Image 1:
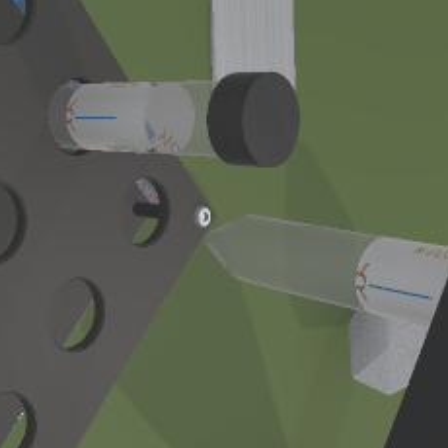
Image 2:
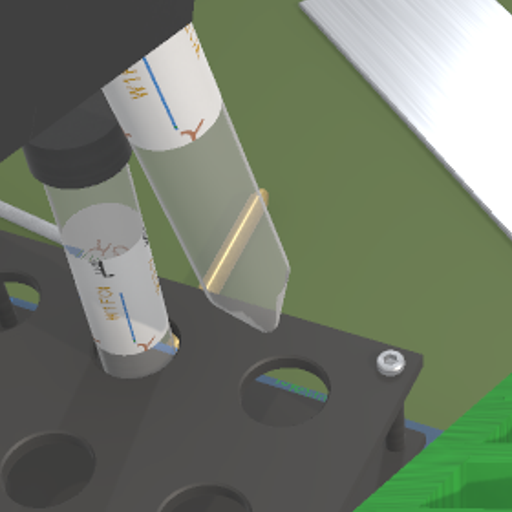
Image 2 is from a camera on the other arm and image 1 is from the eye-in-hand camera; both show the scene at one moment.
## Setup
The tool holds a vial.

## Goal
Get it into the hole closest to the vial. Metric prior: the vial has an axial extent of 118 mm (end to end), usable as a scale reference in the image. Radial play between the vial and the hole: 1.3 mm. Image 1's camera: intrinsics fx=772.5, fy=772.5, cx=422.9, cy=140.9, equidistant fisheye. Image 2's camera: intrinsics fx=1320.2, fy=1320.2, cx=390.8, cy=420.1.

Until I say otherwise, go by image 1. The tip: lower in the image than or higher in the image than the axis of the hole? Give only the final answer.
lower
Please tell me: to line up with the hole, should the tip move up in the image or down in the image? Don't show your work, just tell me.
up
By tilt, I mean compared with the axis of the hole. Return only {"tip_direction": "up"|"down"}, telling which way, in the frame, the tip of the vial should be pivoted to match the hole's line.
{"tip_direction": "down"}
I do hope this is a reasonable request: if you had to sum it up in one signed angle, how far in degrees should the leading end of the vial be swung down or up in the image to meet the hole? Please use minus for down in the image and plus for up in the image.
-3°
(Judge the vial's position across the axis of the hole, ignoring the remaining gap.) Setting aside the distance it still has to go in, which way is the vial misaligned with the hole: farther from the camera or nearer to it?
Nearer
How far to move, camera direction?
1.1 mm away from the camera.
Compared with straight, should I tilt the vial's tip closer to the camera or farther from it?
Closer to the camera.
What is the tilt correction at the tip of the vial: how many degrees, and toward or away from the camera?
10° toward the camera
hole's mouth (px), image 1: [145, 211]
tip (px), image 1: [211, 239]
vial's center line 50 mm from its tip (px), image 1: [351, 269]
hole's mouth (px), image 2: [283, 390]
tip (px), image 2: [268, 323]
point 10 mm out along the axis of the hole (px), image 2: [278, 360]
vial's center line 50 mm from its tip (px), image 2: [188, 149]
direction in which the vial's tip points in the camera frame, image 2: [0.19, 0.53, 0.82]
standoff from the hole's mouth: 27.5 mm
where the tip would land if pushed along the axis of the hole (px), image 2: [282, 408]
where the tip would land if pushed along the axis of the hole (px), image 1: [141, 229]
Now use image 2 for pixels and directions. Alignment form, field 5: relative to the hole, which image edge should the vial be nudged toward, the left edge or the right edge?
Right edge
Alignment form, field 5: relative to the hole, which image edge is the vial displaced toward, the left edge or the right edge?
Left edge
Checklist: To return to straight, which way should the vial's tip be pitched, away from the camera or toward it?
The tip should be pitched 3° toward the camera.
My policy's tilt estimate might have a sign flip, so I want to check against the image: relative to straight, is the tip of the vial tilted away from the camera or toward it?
The tip is tilted away from the camera.
